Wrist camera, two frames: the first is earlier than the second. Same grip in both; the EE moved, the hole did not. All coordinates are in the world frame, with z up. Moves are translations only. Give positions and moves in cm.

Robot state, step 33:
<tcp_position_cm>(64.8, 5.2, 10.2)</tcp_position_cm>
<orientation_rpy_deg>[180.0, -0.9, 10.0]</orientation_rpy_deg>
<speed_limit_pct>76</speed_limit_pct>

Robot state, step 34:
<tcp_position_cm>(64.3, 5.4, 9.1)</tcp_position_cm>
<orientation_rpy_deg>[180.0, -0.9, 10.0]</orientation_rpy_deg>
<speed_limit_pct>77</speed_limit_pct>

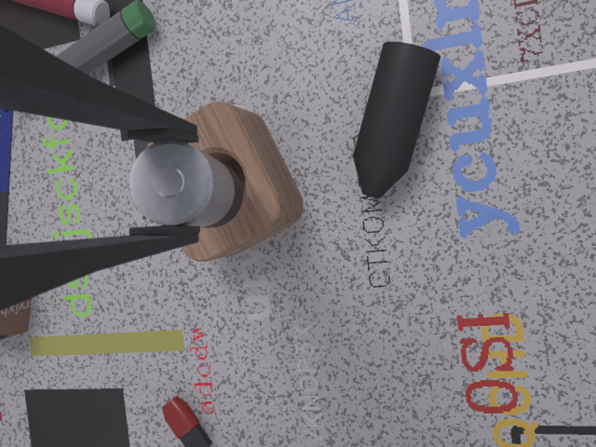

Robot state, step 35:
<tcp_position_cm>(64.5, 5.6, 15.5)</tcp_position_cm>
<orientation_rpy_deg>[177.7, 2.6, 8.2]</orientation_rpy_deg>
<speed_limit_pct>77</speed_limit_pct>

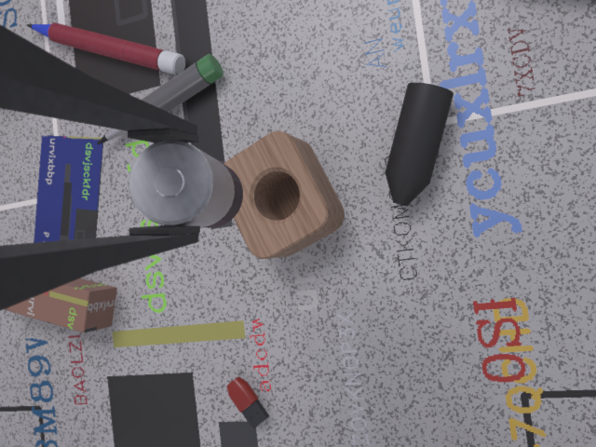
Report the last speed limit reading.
77%
